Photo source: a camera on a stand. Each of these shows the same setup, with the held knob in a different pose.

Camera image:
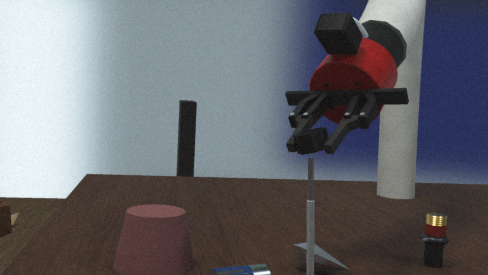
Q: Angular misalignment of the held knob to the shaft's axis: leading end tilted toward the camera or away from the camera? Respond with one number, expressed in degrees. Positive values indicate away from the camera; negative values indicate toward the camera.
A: 0
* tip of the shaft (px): (310, 158)
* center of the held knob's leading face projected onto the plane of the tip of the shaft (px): (314, 157)
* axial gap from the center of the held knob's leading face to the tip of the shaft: 6.6 mm

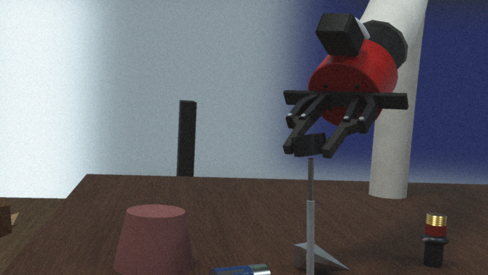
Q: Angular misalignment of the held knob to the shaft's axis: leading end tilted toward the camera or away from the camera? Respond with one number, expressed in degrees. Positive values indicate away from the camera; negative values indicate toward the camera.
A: -5
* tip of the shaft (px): (310, 158)
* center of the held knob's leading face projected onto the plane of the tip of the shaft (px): (311, 158)
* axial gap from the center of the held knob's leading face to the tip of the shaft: 4.1 mm

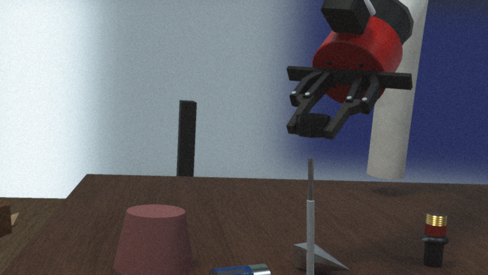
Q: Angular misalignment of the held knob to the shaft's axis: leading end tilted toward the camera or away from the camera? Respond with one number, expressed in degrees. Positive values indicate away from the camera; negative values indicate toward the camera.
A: 3
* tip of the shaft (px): (310, 158)
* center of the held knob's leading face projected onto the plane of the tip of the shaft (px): (312, 157)
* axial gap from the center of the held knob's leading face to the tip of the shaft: 21.4 mm

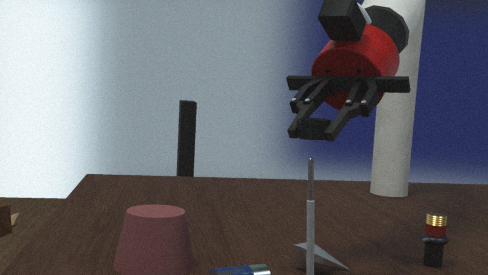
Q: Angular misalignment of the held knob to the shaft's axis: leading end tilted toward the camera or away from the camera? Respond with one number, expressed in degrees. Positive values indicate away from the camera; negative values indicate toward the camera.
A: -2
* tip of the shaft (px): (310, 158)
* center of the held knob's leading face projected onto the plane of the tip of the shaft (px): (313, 156)
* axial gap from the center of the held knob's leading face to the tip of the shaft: 17.3 mm

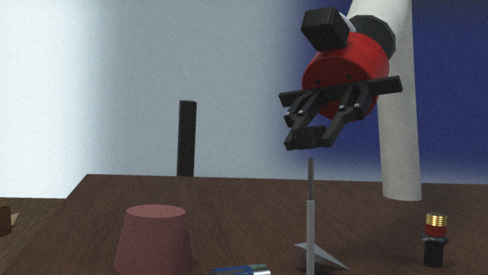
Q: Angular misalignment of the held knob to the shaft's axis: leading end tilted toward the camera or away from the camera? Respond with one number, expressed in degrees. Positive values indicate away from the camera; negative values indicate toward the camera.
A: -3
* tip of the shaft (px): (310, 158)
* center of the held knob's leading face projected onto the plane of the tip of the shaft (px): (310, 158)
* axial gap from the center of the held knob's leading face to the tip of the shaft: 10.6 mm

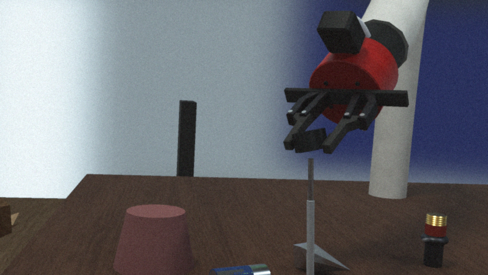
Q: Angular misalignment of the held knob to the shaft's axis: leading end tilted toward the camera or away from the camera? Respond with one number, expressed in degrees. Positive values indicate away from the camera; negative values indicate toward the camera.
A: -6
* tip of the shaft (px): (310, 158)
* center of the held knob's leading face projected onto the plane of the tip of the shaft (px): (312, 158)
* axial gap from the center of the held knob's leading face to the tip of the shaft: 7.8 mm

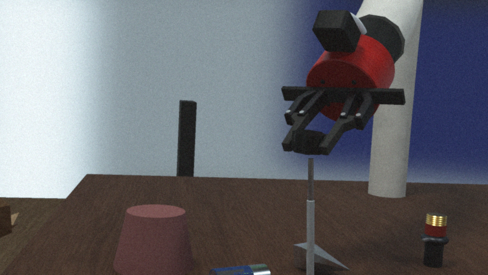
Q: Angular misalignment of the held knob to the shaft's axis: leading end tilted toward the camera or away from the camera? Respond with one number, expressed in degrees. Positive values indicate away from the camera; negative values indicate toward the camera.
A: 2
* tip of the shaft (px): (310, 158)
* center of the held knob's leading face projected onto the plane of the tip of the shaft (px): (307, 157)
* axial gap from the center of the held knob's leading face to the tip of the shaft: 5.6 mm

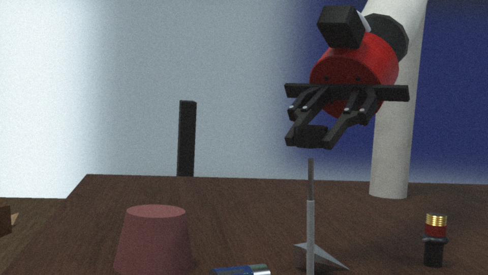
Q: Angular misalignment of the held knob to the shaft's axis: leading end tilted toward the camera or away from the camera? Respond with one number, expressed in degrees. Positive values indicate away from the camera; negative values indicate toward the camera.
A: 0
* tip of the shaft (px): (310, 158)
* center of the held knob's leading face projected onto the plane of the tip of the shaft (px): (310, 158)
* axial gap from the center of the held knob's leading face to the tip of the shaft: 11.5 mm
